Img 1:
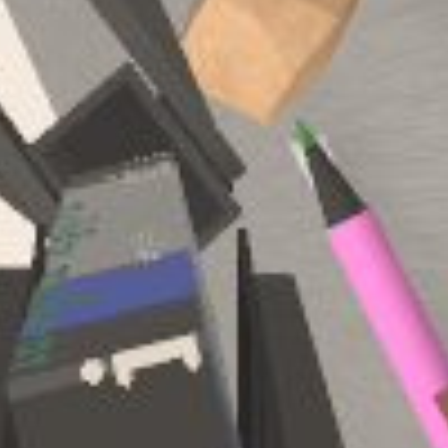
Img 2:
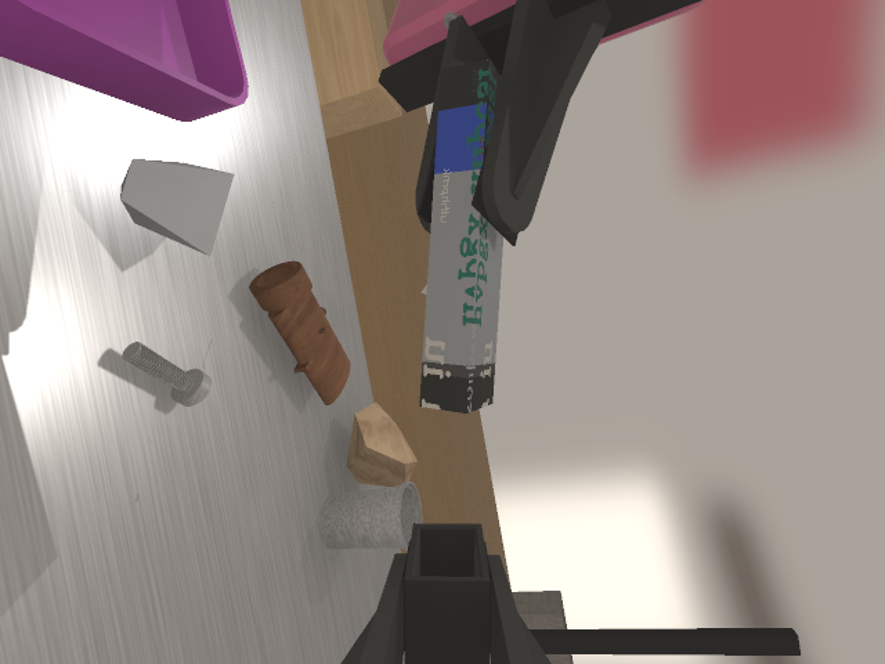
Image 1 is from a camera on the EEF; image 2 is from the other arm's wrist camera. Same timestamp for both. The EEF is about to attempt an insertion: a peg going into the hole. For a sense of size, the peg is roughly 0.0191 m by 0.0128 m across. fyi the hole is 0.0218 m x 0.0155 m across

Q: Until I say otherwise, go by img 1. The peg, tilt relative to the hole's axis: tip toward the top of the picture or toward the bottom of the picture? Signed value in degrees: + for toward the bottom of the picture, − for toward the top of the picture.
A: -5
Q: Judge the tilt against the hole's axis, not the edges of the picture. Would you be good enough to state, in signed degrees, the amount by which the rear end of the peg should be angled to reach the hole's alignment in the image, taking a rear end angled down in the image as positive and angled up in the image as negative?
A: -5°
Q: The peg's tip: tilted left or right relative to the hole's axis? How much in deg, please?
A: 0°
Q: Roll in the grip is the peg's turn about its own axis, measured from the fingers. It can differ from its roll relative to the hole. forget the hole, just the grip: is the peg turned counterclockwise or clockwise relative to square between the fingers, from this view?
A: counterclockwise
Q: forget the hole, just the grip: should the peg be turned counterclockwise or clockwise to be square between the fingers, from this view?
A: clockwise
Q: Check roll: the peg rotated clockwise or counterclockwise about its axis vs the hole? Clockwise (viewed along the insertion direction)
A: clockwise
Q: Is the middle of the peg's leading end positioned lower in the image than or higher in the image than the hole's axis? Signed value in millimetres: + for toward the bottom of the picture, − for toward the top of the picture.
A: +5.3
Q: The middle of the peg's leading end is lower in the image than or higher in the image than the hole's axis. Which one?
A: lower
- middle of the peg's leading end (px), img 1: (141, 248)
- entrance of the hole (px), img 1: (133, 180)
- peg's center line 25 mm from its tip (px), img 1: (142, 298)
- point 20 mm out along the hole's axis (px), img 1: (133, 189)
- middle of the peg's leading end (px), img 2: (457, 405)
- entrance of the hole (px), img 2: (447, 548)
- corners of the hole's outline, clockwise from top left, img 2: (420, 527), (474, 527), (480, 575), (414, 574)
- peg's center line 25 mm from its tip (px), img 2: (464, 310)
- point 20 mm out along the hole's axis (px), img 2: (447, 473)
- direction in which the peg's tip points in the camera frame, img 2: [-0.06, 1.00, 0.00]
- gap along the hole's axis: 36.6 mm
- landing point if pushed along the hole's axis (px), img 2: (457, 539)
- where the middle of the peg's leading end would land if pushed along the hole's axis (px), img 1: (140, 220)
